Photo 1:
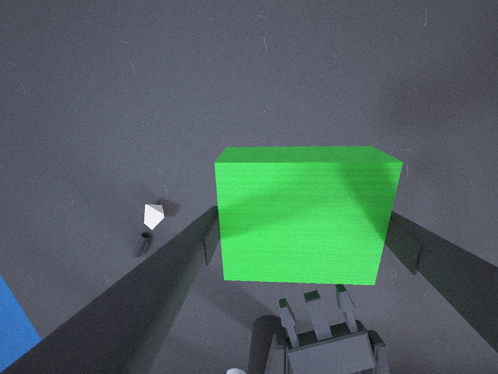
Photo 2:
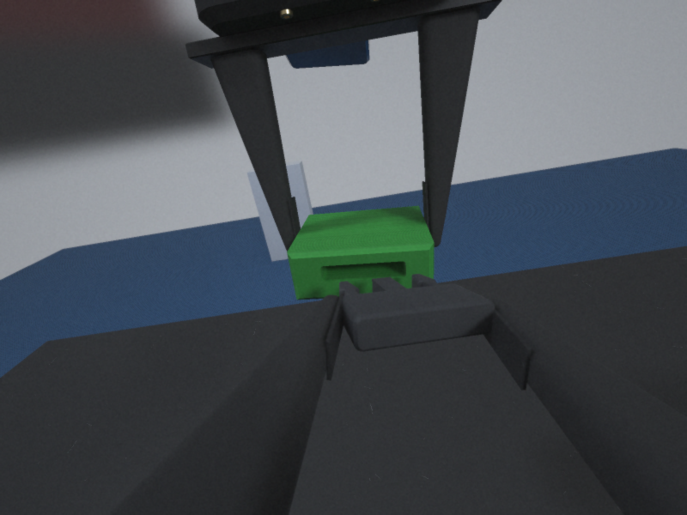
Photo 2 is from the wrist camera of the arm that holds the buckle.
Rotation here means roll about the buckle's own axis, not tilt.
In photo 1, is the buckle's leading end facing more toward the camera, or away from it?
toward
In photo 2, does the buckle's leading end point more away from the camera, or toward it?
away
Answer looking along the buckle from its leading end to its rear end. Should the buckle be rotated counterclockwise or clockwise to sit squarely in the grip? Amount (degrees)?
3 degrees counterclockwise
